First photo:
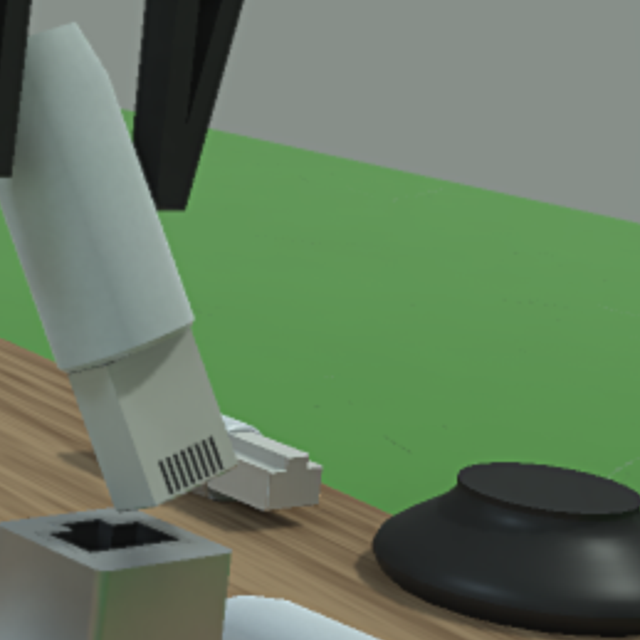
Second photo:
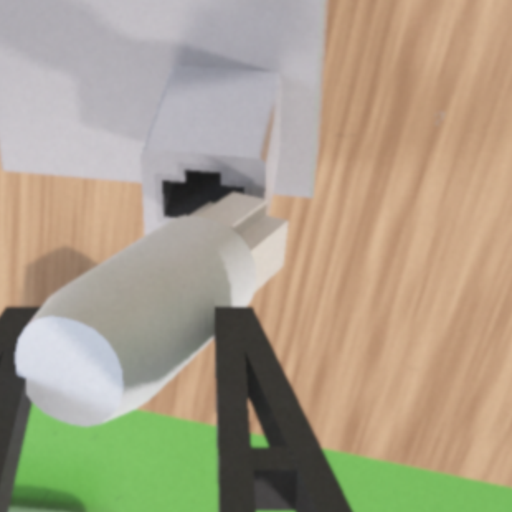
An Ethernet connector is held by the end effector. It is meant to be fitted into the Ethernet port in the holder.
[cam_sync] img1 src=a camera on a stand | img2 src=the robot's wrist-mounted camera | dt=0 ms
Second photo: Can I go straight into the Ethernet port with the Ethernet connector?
Not yet. Tilt the Ethernet connector's tail end 18° to the right and 19° away from the viewer, pivoting on its tip. Shift the Ethernet connector 6.9 mm to the left. Then guide it straight in.
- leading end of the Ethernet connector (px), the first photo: (178, 489)
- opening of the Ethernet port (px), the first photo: (114, 537)
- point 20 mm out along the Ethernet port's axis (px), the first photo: (135, 340)
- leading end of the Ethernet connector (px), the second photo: (246, 233)
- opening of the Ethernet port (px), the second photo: (203, 202)
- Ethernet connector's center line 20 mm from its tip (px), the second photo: (186, 279)
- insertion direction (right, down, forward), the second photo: [0.16, -0.55, 0.82]
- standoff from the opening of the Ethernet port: 4.5 mm
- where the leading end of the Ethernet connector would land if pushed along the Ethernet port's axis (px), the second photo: (250, 212)
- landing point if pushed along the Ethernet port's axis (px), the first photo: (173, 533)

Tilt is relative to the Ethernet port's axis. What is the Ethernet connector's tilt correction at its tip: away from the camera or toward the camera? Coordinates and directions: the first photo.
The tip needs 6° away from the camera.

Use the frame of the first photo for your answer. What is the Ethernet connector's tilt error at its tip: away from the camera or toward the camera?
The tip is off by 6° toward the camera.
